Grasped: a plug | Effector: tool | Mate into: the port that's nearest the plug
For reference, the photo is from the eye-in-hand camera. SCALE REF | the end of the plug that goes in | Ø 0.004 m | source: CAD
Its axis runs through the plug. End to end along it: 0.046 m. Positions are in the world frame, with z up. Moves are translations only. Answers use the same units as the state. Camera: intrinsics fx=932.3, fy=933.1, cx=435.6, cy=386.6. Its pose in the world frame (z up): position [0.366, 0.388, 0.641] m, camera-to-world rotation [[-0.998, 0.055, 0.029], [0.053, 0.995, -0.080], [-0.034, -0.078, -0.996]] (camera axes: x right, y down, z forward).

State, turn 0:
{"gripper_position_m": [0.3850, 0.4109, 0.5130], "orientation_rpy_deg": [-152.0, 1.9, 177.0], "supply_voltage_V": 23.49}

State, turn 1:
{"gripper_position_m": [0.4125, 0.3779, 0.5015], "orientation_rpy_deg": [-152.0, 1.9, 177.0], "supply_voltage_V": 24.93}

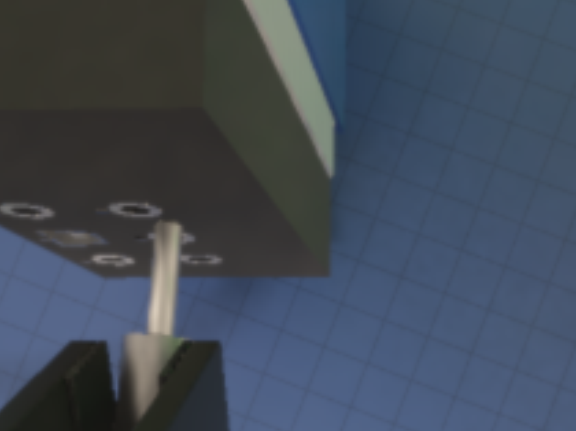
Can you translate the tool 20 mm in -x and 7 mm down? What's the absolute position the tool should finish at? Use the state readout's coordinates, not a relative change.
[0.3925, 0.3779, 0.4945]
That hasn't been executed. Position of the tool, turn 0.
[0.3850, 0.4109, 0.5130]
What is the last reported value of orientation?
[-152.0, 1.9, 177.0]
